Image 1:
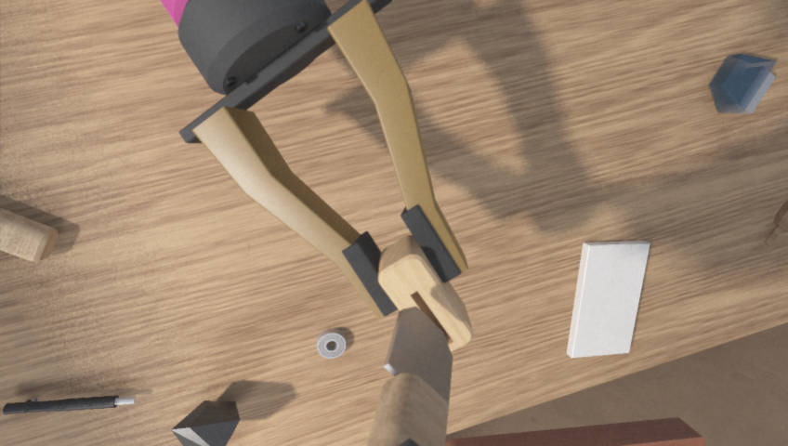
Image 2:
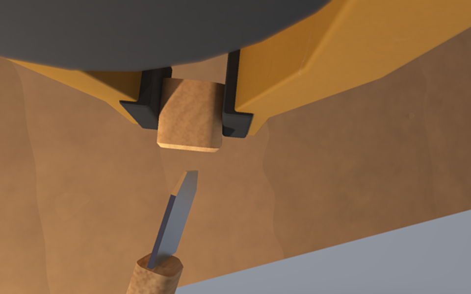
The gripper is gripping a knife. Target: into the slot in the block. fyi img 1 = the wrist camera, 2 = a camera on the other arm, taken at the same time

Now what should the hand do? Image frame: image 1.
Swing the knife's back end 12° right and 5° toward the camera, pivoting on its tip. Roll it 11° clockwise, as seen from its back end. Shift the knife 1.3 mm right and 5.5 mm away from the camera. Then guide it straight in.
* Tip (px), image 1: (429, 319)
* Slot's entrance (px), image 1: (432, 318)
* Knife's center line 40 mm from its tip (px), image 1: (412, 411)
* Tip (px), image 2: (191, 170)
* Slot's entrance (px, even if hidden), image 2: (192, 146)
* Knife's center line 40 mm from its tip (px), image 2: (156, 276)
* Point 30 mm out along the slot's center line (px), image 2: (184, 226)
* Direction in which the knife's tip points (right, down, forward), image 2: [0.31, -0.95, -0.02]
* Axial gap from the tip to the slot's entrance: 8.5 mm
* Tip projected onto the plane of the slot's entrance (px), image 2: (194, 147)
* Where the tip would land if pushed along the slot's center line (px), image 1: (427, 307)
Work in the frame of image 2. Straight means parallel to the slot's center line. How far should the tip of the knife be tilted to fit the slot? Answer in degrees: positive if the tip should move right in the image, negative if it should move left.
-13°
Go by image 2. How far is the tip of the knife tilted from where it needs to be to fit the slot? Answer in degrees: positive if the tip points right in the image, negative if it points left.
+13°
